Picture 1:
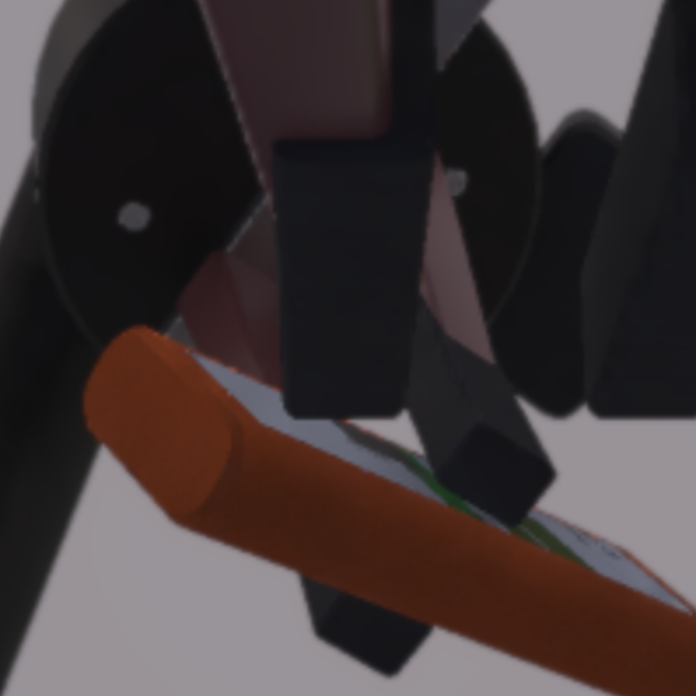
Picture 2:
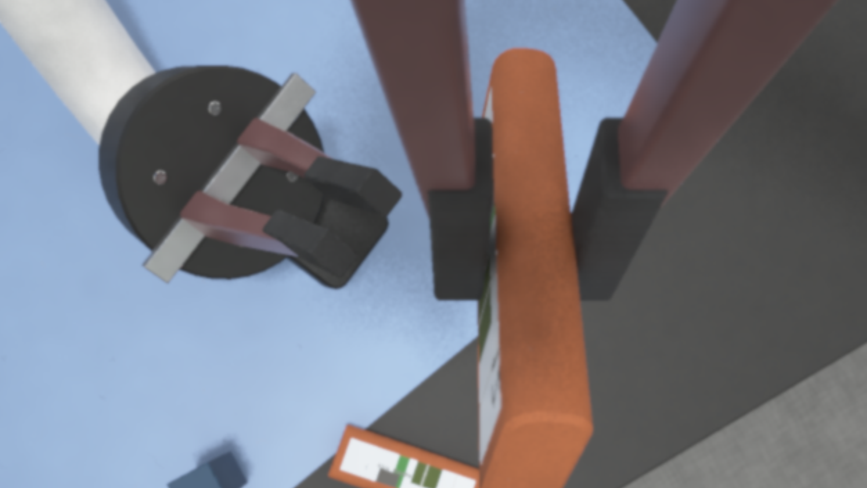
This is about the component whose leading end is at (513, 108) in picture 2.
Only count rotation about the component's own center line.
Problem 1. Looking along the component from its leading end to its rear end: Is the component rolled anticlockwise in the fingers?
yes
